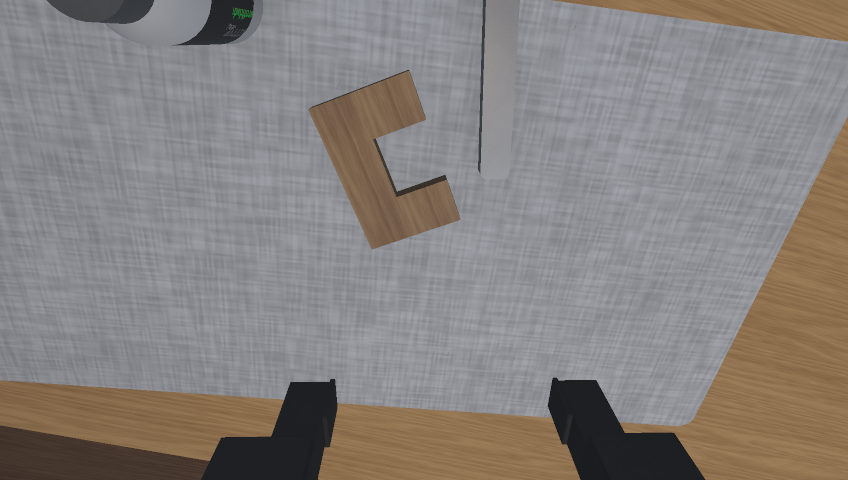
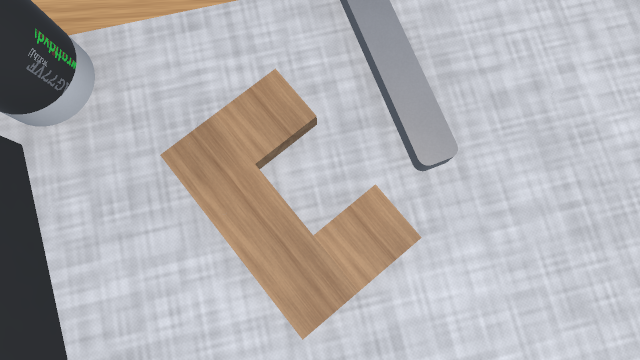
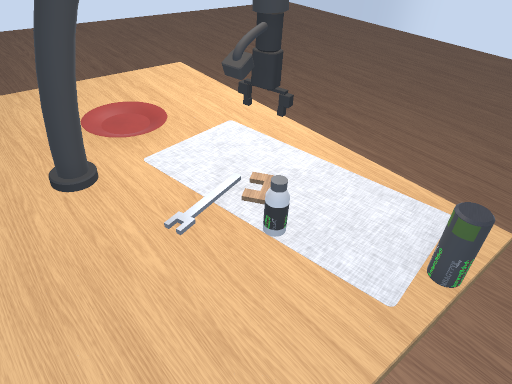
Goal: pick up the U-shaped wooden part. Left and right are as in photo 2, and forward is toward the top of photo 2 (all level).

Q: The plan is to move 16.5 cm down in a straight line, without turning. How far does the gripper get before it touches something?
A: About 15.0 cm
